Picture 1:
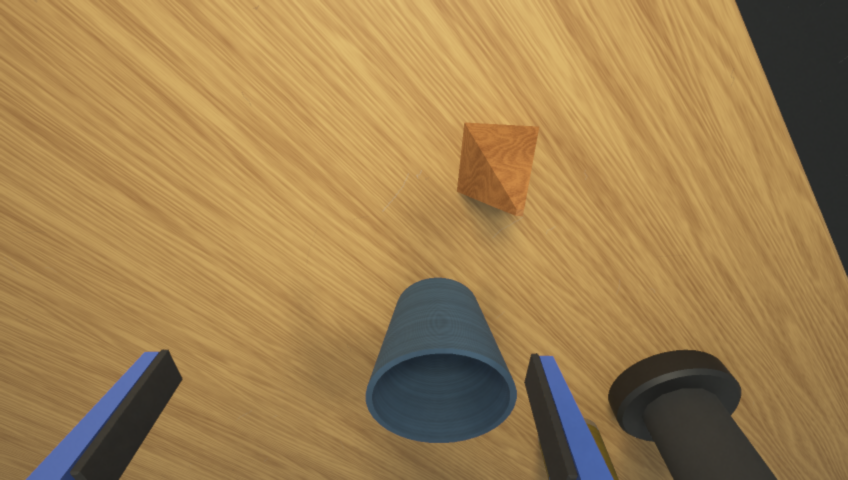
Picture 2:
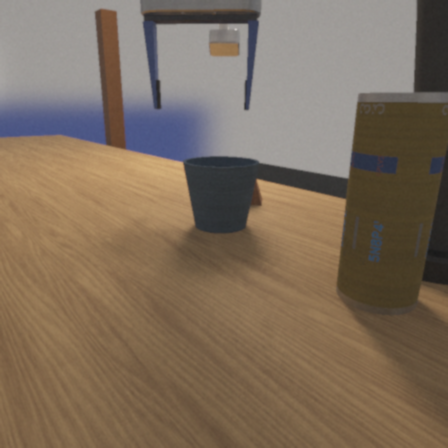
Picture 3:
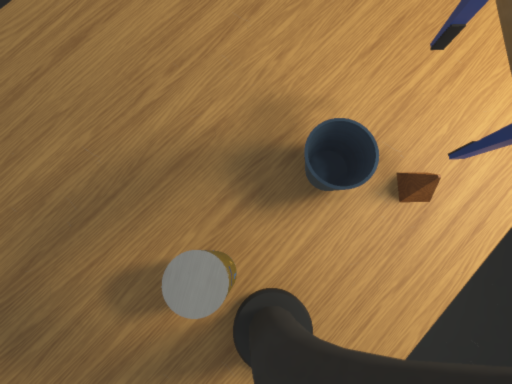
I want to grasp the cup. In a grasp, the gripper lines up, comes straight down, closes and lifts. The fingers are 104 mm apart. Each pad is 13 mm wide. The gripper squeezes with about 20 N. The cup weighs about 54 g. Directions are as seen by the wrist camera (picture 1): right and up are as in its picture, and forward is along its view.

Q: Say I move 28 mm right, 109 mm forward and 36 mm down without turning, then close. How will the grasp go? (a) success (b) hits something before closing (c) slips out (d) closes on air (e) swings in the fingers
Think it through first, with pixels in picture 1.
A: Open fingertips: (346, 364) and (524, 366)
Their height above the table: 47 mm
Way in: clear.
The fingers overlap it by 24 mm from their tips.
Width at the pads: 79 mm
Once gripped, the pads press on it head-on.
Weight: about 54 g
Center of mass: (438, 345), 1 mm horizontally from the middle of where it's gripped
The pads can hold that.
Answer: a
